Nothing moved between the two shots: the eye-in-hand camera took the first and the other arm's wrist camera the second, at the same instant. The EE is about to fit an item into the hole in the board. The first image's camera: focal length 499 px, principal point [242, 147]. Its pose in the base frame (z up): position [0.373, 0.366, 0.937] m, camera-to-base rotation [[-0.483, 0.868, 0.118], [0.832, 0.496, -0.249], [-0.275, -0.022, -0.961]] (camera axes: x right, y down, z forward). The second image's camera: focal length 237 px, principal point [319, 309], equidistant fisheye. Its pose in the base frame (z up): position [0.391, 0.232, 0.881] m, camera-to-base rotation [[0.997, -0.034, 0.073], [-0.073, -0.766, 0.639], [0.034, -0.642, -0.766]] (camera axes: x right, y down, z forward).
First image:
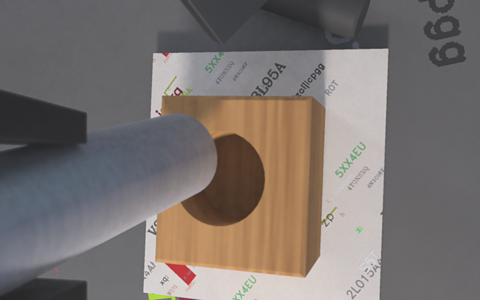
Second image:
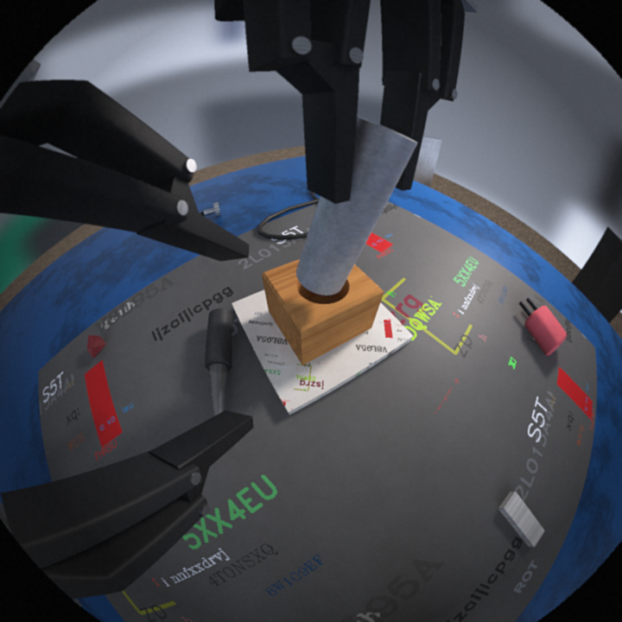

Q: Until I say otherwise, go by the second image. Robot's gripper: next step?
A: Swing the item's rear end 15° left, pivoting on its tip. Move the item 9.7 mm to the far side. Then push it straight in.
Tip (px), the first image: [180, 154]
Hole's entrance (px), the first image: [218, 178]
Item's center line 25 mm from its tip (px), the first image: [125, 174]
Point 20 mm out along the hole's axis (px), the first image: [194, 181]
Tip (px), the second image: [320, 276]
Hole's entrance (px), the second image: [323, 284]
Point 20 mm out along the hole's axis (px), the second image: [324, 255]
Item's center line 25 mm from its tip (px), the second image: [337, 235]
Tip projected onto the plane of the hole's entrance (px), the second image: [319, 296]
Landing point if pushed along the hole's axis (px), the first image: [198, 155]
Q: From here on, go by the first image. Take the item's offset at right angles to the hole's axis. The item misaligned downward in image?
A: No
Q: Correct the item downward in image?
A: Yes
